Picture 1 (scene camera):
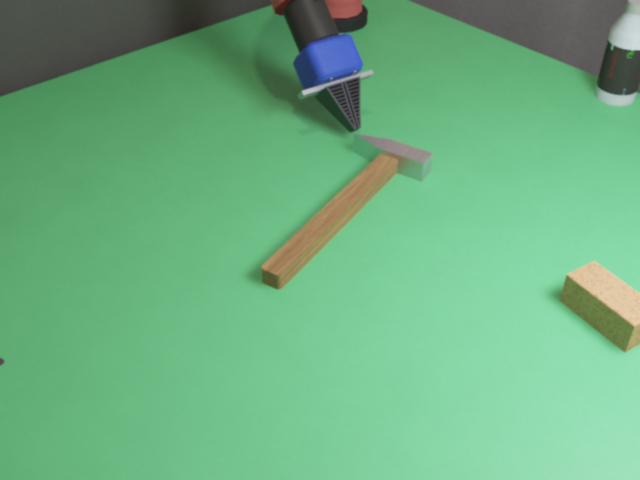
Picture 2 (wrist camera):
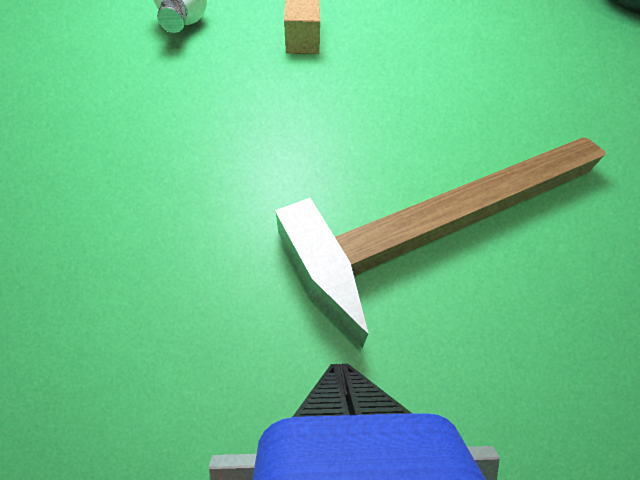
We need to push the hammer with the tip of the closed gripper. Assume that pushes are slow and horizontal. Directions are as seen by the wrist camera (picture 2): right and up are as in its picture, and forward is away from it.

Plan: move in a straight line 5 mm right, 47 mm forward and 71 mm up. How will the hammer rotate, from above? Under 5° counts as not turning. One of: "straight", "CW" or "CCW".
CCW
